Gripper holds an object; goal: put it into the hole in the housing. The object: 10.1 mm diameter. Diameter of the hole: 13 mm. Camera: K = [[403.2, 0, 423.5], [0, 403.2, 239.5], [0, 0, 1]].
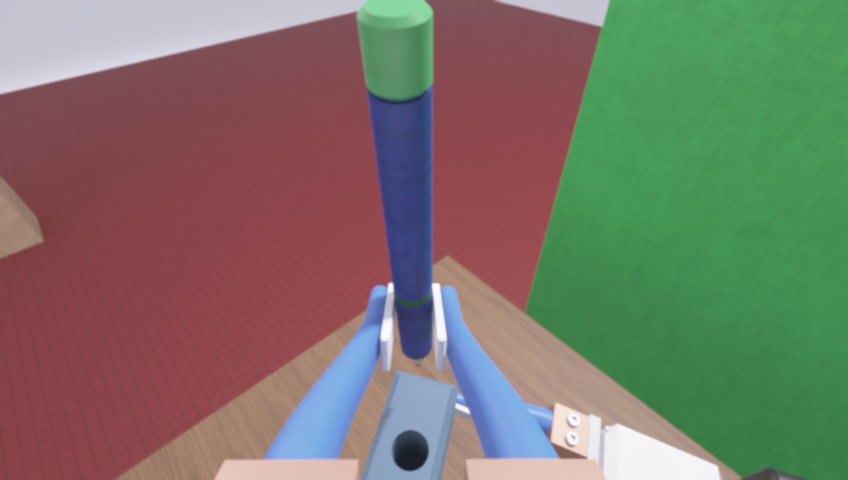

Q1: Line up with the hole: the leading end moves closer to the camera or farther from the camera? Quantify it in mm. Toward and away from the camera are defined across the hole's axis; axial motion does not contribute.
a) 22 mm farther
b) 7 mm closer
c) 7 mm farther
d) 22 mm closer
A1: d
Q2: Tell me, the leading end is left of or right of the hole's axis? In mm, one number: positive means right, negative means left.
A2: 6
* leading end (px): [417, 365]
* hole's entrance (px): [410, 450]
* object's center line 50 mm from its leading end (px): [412, 284]
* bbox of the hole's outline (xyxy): [391, 430, 428, 471]
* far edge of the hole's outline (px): [408, 430]
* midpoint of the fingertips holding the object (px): [413, 296]
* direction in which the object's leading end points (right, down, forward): [0.02, 0.65, 0.76]
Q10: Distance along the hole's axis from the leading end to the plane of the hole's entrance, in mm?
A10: Unclear from nearly end-on: probably 12 to 29 mm. A side view would help.
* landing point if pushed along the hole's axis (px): [419, 383]
